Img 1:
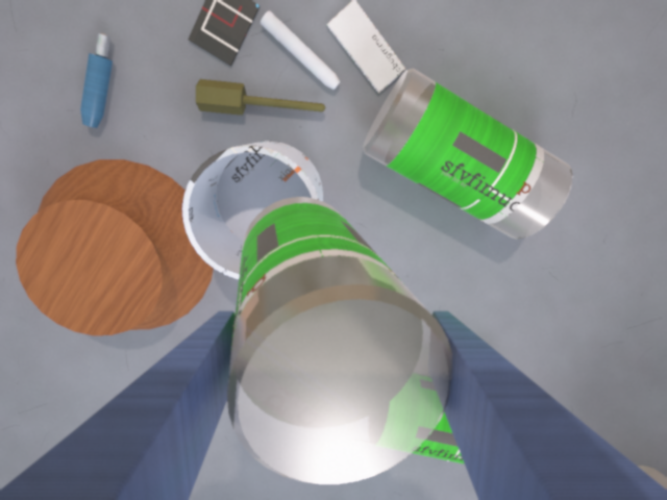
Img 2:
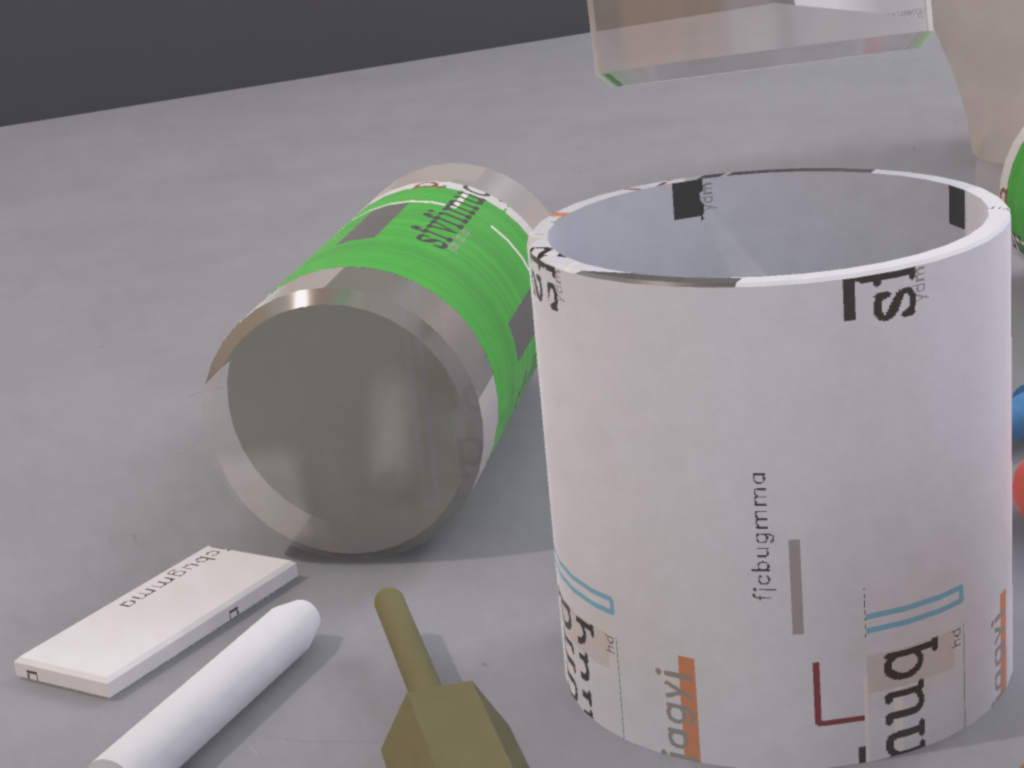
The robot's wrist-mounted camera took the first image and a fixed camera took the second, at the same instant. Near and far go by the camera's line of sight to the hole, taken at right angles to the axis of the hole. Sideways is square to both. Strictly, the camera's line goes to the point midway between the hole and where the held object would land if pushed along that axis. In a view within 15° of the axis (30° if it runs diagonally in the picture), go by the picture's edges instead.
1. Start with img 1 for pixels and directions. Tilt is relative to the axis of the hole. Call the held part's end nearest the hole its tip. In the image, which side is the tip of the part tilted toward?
Left

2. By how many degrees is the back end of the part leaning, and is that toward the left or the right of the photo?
9°, toward the right.
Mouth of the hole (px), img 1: (251, 216)
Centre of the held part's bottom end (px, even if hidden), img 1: (299, 251)
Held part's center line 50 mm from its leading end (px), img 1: (316, 303)
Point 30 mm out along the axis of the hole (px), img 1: (236, 234)
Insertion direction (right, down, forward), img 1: [-0.01, -0.28, 0.96]
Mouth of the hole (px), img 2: (764, 218)
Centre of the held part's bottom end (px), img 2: (763, 68)
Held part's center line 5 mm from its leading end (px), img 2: (759, 30)
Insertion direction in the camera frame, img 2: [0.09, 0.95, 0.31]
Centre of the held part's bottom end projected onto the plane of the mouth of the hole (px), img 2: (768, 177)
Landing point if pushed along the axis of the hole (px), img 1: (301, 241)

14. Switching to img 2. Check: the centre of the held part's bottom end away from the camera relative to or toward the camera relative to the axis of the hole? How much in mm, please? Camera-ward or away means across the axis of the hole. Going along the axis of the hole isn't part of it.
Away, 23.5 mm

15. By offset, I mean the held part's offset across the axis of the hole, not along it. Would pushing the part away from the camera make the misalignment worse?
Yes
